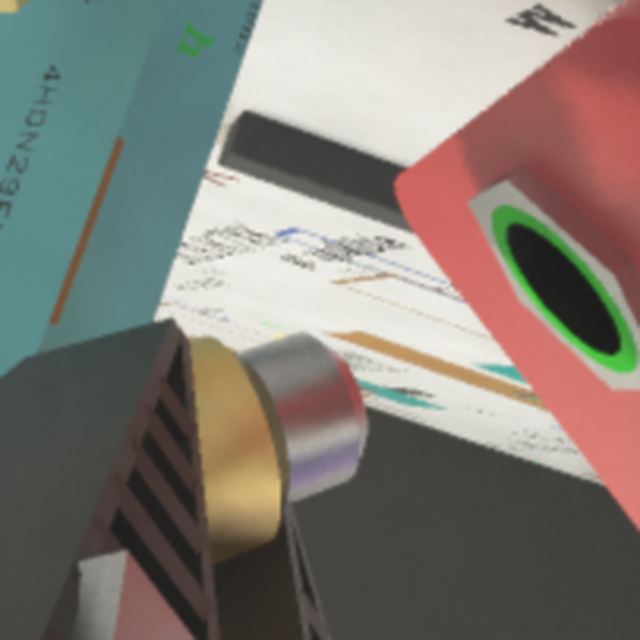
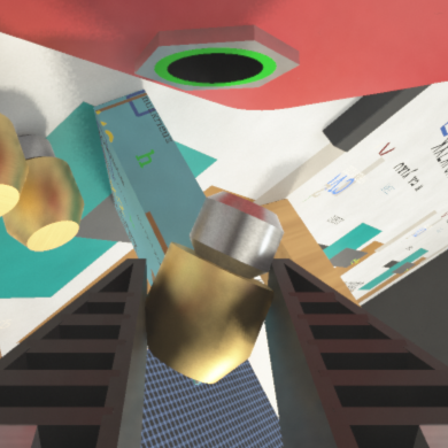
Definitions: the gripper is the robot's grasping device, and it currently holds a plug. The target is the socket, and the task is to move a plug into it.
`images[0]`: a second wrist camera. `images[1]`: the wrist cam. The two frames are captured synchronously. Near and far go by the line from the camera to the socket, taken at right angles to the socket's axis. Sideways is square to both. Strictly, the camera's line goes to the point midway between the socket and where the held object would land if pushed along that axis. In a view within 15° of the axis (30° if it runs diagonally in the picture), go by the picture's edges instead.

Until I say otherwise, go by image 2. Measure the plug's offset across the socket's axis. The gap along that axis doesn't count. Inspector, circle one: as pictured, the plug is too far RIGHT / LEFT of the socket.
Right

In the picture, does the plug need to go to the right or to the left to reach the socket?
It needs to go to the left.

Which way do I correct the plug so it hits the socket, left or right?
left

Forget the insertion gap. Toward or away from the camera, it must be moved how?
Toward the camera

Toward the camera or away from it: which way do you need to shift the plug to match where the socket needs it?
Toward

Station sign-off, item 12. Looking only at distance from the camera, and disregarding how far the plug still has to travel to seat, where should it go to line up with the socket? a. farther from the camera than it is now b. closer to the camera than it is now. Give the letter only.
b

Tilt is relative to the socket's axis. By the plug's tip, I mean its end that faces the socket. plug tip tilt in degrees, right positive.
24

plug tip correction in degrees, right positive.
-24
